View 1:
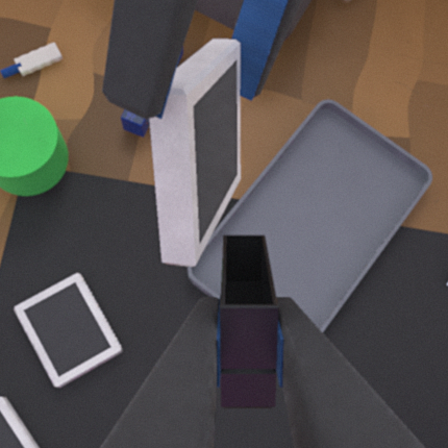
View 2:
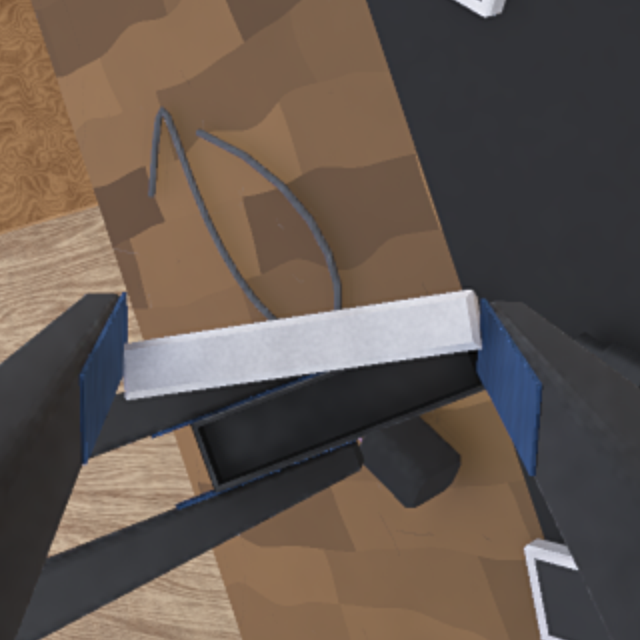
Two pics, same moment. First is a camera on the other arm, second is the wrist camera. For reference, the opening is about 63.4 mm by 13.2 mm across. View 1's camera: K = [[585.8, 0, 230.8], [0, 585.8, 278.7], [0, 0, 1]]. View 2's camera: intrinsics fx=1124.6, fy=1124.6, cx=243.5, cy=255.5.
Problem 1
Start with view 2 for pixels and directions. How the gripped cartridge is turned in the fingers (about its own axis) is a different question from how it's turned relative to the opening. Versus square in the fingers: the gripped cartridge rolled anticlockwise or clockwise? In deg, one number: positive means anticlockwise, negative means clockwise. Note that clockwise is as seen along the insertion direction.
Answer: 9.9
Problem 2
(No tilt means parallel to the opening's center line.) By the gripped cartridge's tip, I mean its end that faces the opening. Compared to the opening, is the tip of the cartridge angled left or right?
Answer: Right.
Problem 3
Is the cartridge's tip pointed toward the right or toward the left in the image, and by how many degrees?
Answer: Toward the right, 11.0°
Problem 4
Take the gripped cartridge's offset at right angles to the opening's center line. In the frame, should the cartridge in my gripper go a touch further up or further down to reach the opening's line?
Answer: down
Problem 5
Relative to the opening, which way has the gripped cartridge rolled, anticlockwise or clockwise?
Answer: clockwise
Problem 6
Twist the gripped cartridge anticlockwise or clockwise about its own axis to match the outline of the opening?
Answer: anticlockwise
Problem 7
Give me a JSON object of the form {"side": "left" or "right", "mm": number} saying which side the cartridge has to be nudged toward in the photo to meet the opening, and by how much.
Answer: {"side": "right", "mm": 3}
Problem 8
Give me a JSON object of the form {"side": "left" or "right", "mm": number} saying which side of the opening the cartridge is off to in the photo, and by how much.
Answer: {"side": "left", "mm": 3}
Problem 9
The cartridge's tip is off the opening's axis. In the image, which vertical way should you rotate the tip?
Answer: Down
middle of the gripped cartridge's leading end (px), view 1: x=206, y=218
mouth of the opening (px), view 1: x=246, y=264
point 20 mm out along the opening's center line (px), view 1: x=246, y=203
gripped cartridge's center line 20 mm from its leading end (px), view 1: x=204, y=158
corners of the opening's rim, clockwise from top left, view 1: x=226, y=235, x=262, y=235, x=273, y=304, x=224, y=304
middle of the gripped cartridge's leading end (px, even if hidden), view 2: x=333, y=343
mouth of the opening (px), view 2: x=345, y=404
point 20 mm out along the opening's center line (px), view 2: x=351, y=404
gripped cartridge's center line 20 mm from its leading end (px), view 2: x=318, y=344
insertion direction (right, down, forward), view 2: [0.03, 0.13, 0.99]
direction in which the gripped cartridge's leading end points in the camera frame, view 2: [0.22, 0.06, 0.97]
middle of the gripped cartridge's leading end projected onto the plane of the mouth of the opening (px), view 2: x=330, y=346
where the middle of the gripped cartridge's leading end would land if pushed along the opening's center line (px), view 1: x=207, y=263
